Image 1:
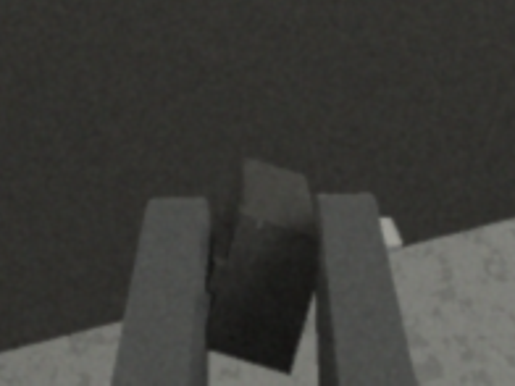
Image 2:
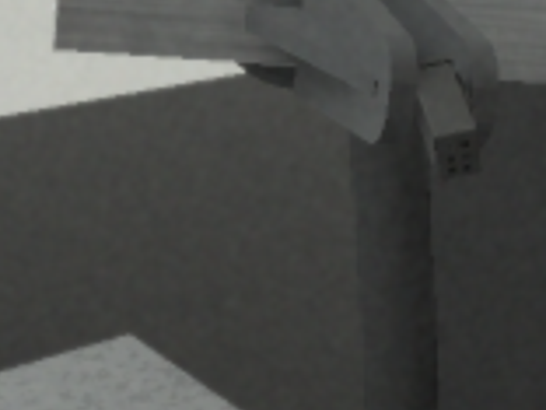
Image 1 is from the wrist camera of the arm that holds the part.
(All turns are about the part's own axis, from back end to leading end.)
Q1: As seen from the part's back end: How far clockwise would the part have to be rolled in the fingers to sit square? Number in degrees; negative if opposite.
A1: -18.2
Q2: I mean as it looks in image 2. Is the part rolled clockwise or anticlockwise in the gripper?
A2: anticlockwise
